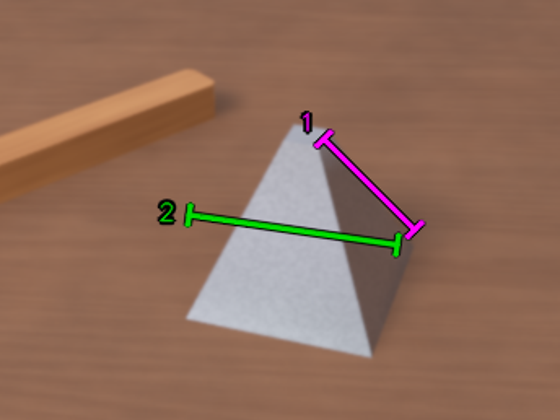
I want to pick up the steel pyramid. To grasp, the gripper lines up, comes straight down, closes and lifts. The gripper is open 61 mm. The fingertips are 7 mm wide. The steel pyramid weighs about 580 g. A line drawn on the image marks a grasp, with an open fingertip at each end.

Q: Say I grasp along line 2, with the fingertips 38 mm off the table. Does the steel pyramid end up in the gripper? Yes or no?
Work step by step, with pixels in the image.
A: Open fingertips: (189, 214) and (397, 244)
Way in: clear.
Between the pads: nothing. They close 9 mm to the side of it.
Answer: No
